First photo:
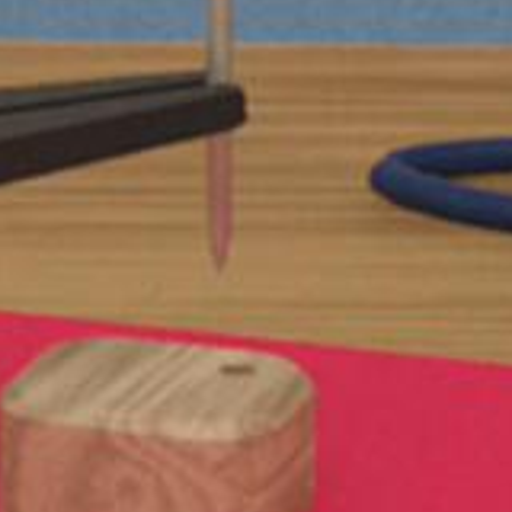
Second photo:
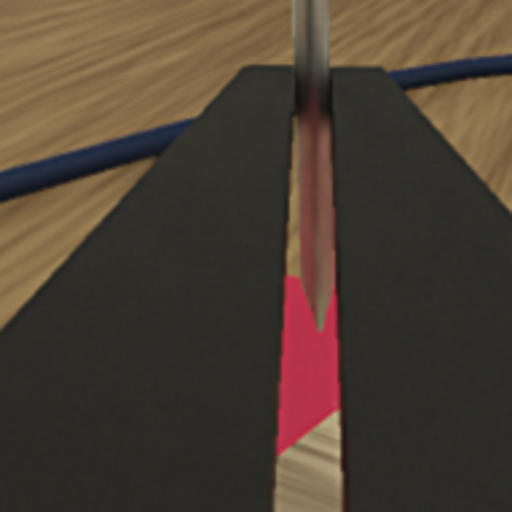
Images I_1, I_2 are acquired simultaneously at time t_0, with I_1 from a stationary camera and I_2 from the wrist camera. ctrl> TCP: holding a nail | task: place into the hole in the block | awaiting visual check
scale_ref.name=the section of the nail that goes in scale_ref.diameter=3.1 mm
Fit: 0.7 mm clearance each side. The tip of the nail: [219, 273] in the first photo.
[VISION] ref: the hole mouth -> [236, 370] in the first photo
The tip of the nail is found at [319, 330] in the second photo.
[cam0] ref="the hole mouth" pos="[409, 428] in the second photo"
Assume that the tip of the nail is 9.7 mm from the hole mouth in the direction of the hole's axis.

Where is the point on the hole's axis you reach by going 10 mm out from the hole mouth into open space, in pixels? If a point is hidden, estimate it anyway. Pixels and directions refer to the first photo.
[237, 290]
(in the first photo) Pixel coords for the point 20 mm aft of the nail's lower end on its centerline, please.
[219, 114]
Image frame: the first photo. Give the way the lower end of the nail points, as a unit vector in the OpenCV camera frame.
[0.00, 1.00, 0.08]
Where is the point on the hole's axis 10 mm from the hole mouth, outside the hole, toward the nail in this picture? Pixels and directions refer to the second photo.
[412, 328]
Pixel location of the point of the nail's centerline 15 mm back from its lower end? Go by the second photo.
[315, 171]
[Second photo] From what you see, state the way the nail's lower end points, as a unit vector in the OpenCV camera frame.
[0.03, 0.97, 0.26]
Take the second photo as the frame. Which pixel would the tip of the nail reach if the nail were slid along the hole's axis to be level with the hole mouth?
[318, 426]
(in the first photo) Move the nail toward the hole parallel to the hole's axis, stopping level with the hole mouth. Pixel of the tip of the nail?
[219, 348]
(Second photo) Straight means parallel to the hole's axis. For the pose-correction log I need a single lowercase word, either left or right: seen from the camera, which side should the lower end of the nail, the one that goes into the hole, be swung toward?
left
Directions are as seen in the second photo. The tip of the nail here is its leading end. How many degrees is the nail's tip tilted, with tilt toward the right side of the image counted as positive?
2°
